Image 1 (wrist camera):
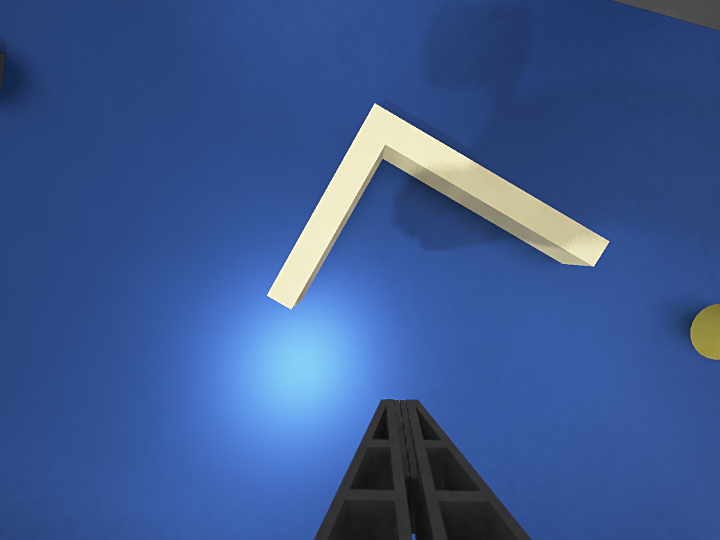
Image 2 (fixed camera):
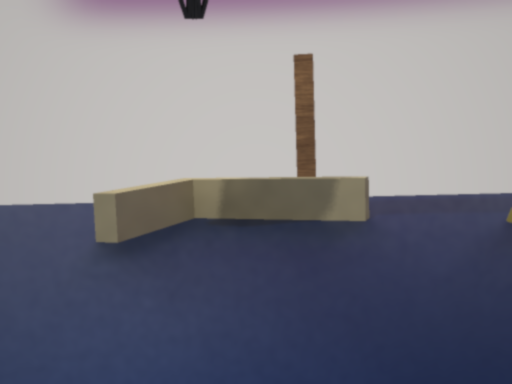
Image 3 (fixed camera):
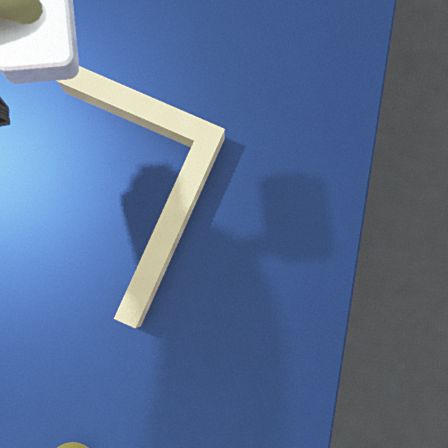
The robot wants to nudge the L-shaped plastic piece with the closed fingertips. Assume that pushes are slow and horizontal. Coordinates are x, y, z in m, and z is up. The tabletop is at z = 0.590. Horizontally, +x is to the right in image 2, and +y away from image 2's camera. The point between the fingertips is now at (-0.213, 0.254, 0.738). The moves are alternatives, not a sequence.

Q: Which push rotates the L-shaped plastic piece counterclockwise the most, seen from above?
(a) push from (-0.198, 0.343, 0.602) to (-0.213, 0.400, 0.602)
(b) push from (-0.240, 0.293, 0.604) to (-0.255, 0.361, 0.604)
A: (a)
